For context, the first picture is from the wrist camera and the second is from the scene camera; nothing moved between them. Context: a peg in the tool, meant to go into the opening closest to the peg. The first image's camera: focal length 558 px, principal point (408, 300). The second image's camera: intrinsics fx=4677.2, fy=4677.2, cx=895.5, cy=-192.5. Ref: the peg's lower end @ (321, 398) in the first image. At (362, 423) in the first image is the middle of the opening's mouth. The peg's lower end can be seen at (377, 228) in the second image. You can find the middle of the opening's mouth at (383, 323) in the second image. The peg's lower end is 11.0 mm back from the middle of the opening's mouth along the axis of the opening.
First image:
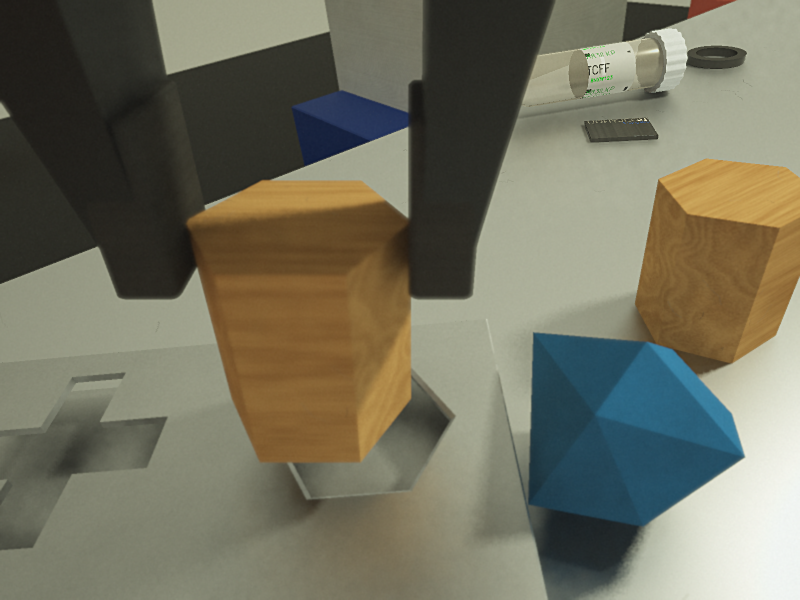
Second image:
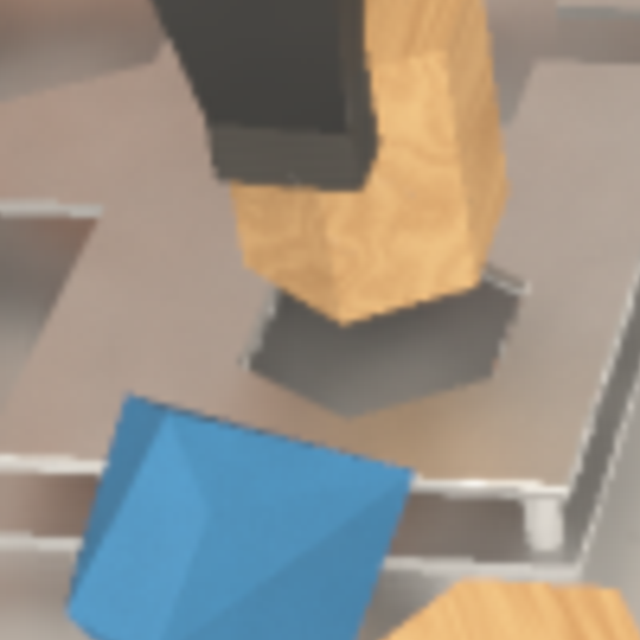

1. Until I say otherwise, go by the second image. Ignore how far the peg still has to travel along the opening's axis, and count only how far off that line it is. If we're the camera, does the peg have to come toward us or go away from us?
toward us
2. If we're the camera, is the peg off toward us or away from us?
away from us
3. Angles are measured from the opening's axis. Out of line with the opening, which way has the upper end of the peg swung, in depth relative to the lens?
Toward the lens
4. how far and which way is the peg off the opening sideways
1.1 mm right
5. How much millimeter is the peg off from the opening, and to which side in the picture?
1.1 mm to the right
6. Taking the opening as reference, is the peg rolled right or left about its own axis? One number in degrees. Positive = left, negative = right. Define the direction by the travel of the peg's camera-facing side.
1
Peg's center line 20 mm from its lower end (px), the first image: (311, 326)
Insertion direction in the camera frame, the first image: [0.10, 0.79, 0.61]
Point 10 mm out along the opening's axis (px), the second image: (375, 266)
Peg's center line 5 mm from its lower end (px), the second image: (373, 202)
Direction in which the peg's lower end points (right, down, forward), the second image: [0.05, 0.79, 0.61]
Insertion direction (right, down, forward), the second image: [0.06, 0.85, 0.52]
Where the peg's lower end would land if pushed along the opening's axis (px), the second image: (386, 290)
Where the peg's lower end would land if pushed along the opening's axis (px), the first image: (330, 431)
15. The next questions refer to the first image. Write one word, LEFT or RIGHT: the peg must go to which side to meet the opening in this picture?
RIGHT
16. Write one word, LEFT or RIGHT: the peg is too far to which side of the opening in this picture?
LEFT
